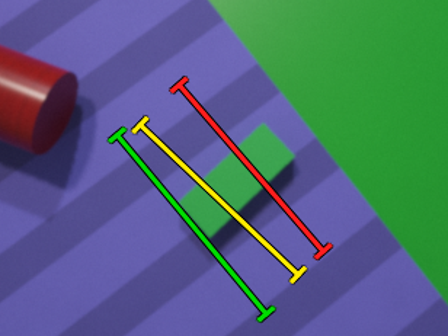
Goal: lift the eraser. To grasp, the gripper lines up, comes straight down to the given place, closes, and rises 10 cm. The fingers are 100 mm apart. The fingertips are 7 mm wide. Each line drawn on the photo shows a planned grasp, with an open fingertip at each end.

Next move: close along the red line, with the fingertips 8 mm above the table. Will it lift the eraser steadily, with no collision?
Yes
